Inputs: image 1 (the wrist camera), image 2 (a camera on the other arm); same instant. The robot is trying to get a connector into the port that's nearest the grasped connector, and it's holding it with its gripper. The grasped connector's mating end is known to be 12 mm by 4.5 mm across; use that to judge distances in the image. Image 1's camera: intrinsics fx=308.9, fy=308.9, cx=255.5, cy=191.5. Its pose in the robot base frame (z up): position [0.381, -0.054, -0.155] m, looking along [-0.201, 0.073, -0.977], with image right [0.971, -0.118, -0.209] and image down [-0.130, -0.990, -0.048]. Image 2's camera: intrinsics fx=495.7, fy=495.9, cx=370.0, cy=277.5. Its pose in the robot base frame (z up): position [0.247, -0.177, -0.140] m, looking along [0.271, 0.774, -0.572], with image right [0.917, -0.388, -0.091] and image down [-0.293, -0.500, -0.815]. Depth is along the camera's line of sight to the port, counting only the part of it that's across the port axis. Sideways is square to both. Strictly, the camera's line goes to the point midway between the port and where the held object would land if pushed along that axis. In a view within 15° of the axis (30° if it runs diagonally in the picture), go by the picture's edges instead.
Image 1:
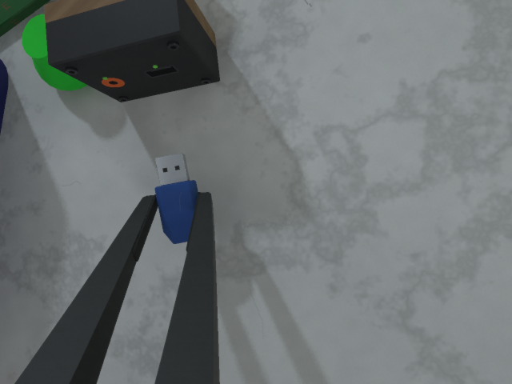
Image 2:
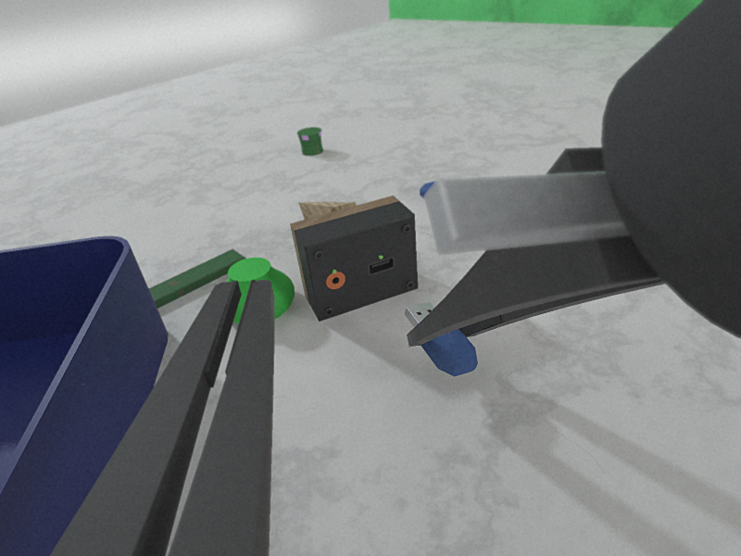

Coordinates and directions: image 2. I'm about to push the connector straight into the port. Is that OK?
No. Tilt the connector's rear end 7° to the near side, pivoting on its tip. Roll it 11° counterclockwise, as seen from its rear end. Then slide it straight in.
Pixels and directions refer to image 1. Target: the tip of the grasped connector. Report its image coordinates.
[170, 156]
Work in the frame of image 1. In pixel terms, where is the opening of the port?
[161, 71]
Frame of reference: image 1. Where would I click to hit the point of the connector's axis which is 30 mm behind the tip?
[183, 224]
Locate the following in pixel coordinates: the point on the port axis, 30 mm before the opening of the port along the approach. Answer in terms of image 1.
[168, 138]
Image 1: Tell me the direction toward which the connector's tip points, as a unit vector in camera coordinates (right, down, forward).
[-0.18, -0.98, -0.04]
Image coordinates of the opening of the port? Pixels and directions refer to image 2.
[381, 266]
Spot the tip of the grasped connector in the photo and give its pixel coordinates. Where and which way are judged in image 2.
[416, 307]
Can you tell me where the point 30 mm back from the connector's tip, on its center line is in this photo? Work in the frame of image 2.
[454, 355]
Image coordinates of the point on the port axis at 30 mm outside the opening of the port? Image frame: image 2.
[408, 298]
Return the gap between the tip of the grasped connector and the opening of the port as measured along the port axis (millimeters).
37.8 mm
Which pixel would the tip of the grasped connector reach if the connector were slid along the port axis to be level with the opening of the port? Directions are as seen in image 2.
[381, 266]
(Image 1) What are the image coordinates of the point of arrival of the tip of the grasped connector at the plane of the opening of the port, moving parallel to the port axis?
[161, 71]
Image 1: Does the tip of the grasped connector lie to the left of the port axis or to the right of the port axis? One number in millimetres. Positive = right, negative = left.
0.0
